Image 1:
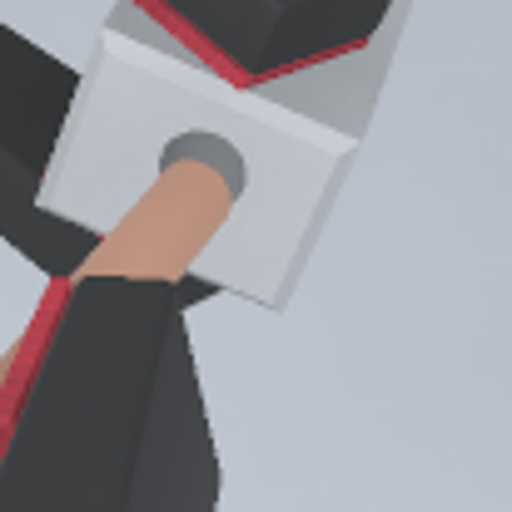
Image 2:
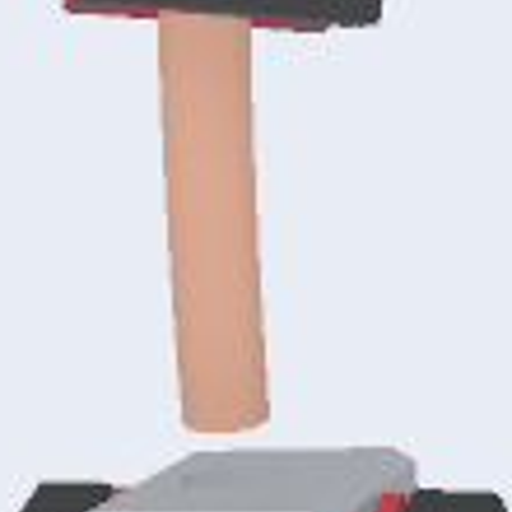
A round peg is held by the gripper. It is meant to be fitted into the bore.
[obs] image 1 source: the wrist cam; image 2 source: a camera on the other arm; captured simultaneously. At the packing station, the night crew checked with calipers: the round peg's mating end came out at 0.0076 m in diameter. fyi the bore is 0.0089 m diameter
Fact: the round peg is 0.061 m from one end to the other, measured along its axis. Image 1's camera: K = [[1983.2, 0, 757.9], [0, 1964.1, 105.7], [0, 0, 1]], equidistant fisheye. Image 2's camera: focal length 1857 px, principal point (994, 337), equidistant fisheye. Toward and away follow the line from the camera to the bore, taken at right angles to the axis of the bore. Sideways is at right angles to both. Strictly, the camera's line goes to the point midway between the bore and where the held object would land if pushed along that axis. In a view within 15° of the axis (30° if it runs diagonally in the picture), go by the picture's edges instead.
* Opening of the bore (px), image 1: (202, 171)
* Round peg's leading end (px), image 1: (195, 195)
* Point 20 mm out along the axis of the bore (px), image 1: (152, 274)
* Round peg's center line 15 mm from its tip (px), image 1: (131, 271)
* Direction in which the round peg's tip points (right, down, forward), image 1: [0.15, -0.42, 0.90]
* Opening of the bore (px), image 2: (231, 476)
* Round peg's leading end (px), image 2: (226, 418)
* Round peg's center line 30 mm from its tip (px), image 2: (205, 62)
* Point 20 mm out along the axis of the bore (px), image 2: (212, 239)
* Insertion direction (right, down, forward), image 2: [0.02, 0.99, 0.14]
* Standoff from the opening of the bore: 4.9 mm
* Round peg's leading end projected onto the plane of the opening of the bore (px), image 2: (231, 475)
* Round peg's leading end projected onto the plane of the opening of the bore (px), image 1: (206, 171)

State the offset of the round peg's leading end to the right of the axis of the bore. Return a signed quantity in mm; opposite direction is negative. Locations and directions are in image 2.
0.0

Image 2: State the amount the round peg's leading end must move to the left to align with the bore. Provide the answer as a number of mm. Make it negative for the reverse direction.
0.0

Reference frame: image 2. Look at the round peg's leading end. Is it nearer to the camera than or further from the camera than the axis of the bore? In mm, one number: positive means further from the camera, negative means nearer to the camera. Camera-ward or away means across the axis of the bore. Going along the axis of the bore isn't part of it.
0.4

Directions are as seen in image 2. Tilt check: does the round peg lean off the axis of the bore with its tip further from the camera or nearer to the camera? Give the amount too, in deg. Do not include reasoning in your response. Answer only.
Further, 9°

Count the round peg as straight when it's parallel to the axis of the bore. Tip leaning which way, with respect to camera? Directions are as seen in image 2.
Away from the camera.
